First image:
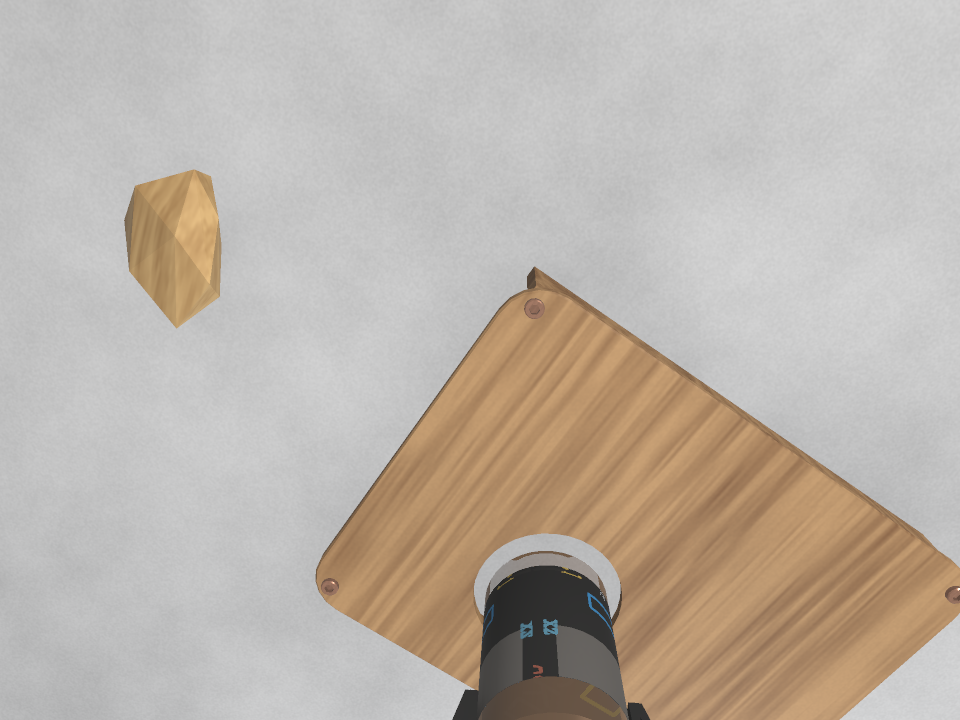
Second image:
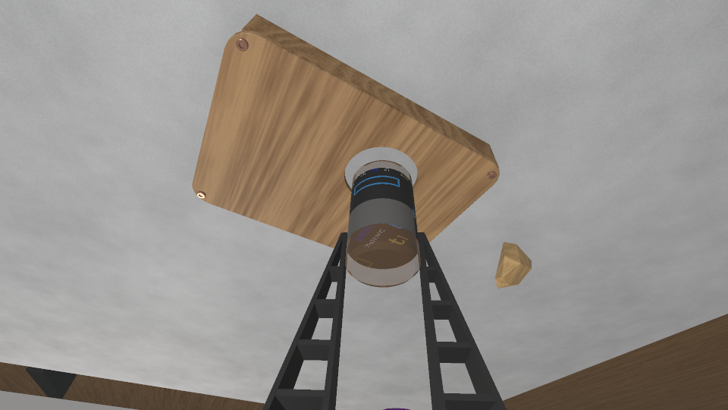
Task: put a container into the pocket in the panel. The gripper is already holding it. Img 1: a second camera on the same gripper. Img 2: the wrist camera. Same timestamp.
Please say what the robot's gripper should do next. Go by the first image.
It's lined up and straight, so slide it straight in.
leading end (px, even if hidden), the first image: [545, 597]
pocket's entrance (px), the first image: [547, 597]
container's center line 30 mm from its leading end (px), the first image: [550, 696]
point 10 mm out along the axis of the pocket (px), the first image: [548, 626]
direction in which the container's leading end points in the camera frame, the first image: [0.05, -0.33, 0.94]
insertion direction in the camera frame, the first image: [0.05, -0.33, 0.94]
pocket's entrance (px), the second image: [380, 177]
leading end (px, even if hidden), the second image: [382, 181]
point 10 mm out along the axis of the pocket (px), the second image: [381, 191]
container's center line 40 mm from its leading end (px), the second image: [382, 248]
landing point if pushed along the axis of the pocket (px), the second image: [382, 179]
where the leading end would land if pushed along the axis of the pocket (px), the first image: [545, 593]
